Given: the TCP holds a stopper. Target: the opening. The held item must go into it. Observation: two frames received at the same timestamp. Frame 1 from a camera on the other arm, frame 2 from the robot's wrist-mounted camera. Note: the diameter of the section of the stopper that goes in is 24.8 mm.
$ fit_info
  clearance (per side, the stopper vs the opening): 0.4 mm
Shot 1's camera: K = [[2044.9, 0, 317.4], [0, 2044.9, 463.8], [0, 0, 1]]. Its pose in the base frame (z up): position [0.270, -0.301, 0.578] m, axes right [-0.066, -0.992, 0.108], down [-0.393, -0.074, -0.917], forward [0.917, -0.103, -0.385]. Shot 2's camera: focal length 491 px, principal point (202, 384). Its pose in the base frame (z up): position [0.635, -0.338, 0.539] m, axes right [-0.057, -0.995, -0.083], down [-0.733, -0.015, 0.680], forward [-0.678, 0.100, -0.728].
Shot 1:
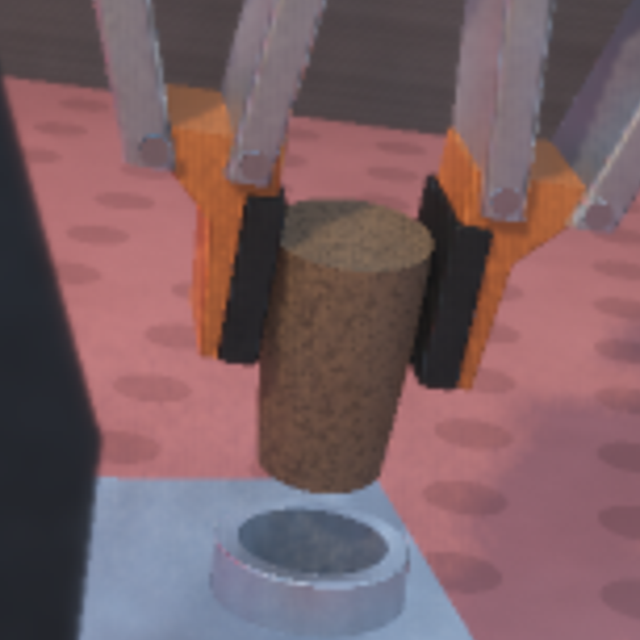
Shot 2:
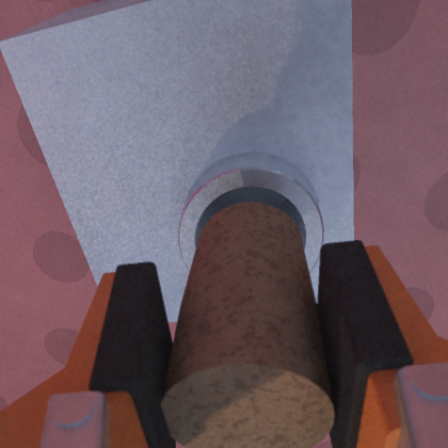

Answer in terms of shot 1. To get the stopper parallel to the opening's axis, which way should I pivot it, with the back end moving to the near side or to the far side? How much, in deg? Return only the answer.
8.9° to the far side
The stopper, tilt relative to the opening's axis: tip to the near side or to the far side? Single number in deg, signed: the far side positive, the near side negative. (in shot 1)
+8.9
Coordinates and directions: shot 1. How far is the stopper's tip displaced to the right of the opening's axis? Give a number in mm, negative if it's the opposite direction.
-1
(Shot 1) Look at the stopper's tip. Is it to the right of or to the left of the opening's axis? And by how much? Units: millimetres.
1 mm left
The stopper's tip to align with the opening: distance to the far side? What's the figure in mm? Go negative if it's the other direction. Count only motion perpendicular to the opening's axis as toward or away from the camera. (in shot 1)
-5
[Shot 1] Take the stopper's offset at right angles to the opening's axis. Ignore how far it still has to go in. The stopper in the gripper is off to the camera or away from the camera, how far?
Away from the camera, 5 mm.
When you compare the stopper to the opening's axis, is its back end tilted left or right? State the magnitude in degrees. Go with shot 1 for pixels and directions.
1.1° right
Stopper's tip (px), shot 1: (319, 459)
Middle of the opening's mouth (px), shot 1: (313, 540)
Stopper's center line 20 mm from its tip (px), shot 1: (333, 356)
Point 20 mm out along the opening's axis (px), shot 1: (326, 431)
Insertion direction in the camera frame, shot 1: [-0.11, 0.92, 0.39]
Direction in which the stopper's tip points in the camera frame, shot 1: [-0.12, 0.84, 0.52]
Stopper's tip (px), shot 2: (249, 249)
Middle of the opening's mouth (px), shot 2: (249, 242)
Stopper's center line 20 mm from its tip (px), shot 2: (247, 317)
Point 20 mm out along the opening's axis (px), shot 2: (248, 288)
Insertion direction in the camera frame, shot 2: [0.08, -0.68, 0.73]
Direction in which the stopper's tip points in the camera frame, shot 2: [0.07, -0.79, 0.61]
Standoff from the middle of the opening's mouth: 13 mm
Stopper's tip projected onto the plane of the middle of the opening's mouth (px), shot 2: (250, 221)
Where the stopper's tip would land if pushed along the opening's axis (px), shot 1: (311, 528)
